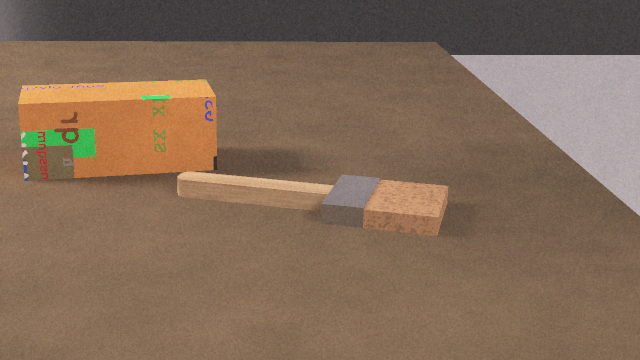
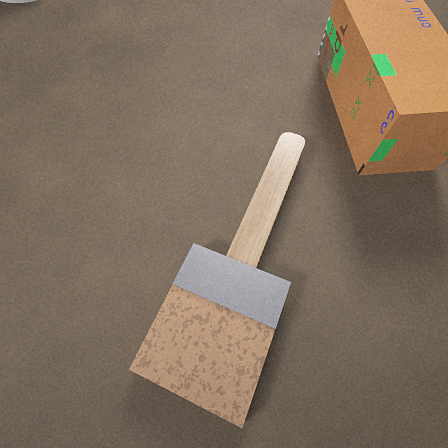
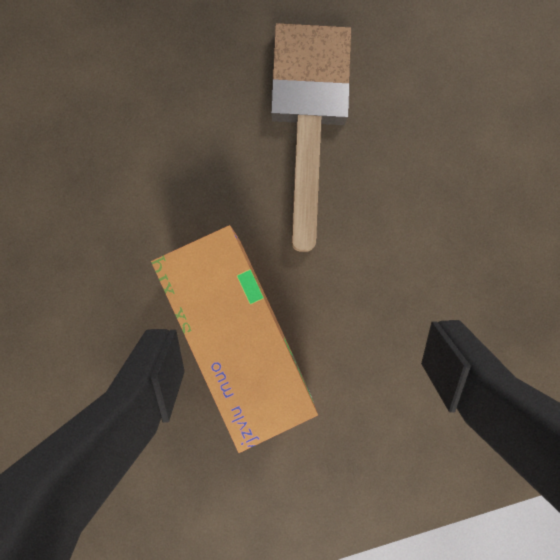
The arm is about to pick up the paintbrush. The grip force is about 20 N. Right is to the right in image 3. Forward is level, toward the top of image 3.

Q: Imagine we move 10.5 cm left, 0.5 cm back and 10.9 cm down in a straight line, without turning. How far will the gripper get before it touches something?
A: About 12.1 cm
